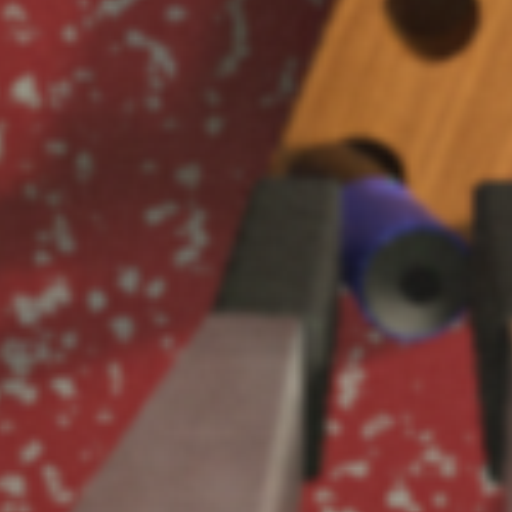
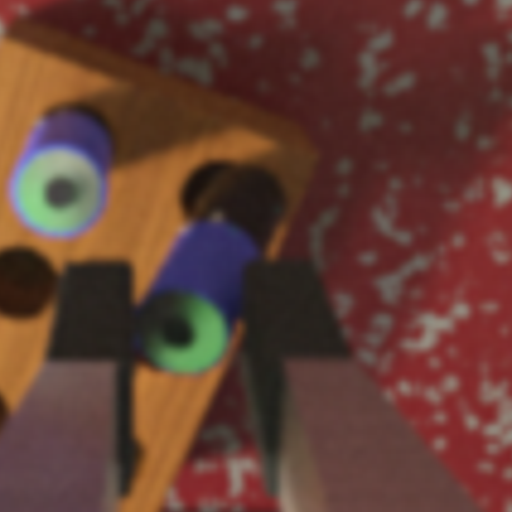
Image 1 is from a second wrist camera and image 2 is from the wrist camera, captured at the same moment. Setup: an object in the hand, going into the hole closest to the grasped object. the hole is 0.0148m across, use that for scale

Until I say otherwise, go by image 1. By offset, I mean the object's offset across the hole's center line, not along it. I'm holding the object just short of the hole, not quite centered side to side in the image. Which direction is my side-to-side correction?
Rightward.

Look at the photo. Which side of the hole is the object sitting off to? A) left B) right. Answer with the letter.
A

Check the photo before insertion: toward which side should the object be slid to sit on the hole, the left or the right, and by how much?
The right, 4 mm

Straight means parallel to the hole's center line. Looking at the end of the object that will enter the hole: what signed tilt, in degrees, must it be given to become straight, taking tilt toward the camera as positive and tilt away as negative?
8°

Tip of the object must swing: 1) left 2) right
2

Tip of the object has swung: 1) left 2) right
1
